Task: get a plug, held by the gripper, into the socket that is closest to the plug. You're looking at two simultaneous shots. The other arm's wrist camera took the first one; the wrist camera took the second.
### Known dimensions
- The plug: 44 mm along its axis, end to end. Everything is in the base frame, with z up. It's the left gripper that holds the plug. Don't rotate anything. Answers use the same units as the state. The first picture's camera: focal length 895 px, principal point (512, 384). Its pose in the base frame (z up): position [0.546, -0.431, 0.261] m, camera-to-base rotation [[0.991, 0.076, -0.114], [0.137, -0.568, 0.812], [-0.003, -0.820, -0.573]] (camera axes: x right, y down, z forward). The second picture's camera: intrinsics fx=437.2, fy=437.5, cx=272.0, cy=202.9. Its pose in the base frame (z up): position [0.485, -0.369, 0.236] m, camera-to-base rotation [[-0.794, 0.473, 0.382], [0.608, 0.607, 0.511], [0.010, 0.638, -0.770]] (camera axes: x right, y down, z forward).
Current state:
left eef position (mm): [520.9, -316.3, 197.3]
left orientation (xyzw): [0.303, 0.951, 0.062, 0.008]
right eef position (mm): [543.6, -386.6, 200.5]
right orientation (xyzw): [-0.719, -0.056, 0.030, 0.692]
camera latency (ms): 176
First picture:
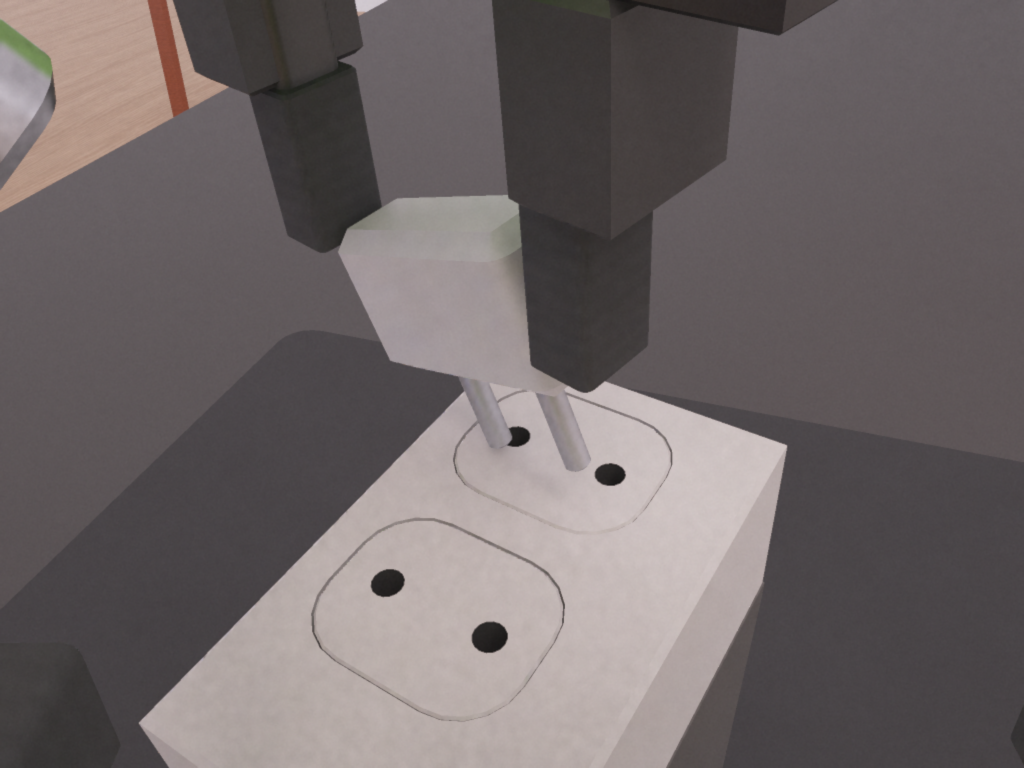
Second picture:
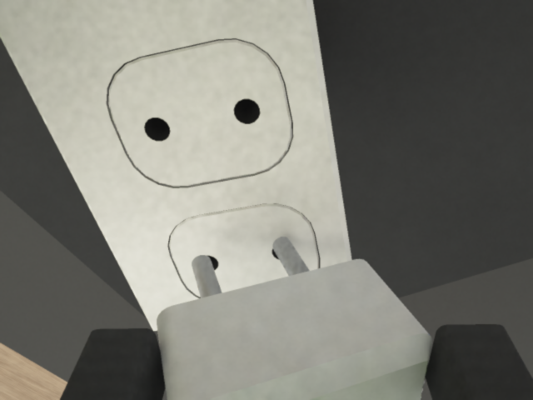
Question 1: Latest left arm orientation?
[0.303, 0.951, 0.062, 0.008]

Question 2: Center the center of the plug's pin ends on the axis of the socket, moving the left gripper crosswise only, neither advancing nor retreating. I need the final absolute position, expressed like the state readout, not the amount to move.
[524.2, -311.6, 198.0]

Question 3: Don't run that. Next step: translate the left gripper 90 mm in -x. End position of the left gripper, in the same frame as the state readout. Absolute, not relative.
[430.9, -316.3, 197.3]
